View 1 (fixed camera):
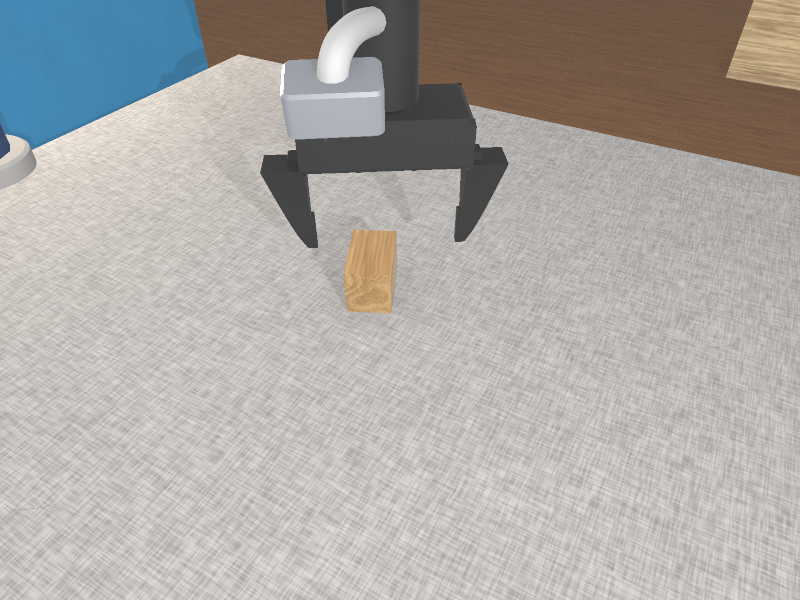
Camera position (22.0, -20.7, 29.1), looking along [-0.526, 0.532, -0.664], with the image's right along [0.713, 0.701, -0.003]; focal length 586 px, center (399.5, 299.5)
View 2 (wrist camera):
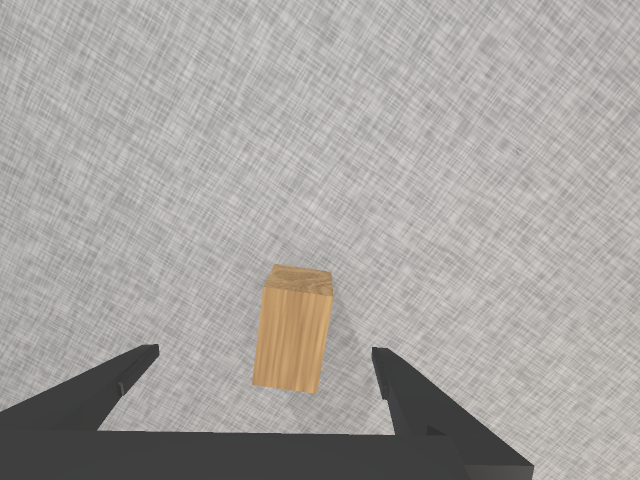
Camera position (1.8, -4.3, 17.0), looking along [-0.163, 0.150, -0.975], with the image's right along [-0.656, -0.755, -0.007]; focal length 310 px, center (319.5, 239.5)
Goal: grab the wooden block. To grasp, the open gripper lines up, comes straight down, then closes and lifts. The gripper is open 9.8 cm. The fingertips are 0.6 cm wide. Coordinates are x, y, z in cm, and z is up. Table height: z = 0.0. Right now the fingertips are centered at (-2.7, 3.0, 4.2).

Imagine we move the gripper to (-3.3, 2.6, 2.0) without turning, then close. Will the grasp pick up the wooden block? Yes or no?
Yes
